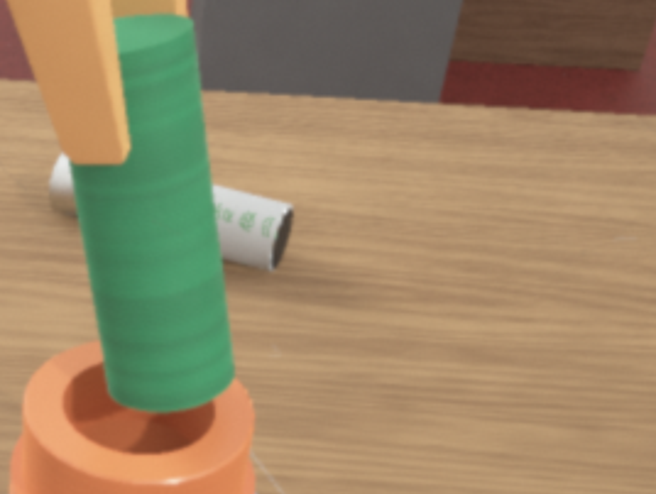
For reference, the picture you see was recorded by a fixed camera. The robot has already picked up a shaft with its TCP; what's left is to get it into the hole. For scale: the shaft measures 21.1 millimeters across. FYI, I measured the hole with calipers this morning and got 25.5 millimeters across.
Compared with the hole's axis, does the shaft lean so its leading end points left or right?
Right

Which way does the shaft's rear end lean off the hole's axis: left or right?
Left

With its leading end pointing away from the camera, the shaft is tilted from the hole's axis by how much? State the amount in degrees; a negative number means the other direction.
-8

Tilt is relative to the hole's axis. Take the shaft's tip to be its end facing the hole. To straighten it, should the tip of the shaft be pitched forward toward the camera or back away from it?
The tip should be pitched back away from the camera.

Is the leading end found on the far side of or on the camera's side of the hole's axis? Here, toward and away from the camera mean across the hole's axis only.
Far side

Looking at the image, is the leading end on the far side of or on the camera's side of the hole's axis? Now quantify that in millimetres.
Far side, 2.9 mm

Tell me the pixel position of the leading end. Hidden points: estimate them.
(171, 378)

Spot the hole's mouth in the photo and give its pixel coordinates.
(138, 404)

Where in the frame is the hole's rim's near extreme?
(132, 454)

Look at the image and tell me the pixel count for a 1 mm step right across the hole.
6.1

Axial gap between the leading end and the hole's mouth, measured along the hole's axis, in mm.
3.9 mm

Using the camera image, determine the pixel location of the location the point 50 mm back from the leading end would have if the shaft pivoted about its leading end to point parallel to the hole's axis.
(202, 101)

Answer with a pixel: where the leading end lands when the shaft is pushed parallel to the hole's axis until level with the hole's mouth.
(168, 396)

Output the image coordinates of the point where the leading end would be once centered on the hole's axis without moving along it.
(140, 386)
